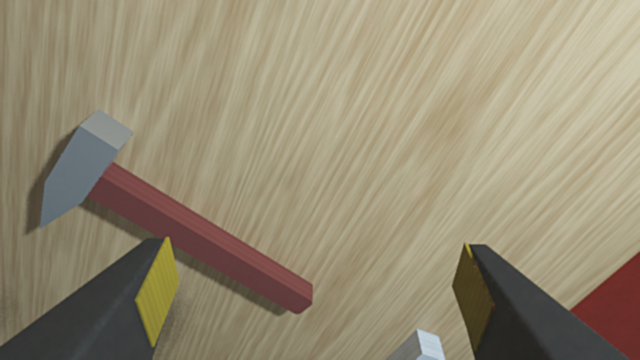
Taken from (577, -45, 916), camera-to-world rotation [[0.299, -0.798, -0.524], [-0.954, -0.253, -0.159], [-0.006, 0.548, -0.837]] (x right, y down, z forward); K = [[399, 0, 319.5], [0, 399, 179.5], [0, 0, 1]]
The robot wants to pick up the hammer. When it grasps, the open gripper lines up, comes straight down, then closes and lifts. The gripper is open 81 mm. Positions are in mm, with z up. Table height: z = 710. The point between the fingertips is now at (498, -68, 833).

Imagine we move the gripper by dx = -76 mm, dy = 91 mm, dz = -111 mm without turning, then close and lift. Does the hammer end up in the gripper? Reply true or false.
false

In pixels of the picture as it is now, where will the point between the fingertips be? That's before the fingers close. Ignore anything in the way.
(130, 180)

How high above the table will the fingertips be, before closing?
12 mm

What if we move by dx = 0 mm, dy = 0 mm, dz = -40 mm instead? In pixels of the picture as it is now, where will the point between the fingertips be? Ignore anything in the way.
(317, 184)

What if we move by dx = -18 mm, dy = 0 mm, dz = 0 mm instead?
(299, 302)
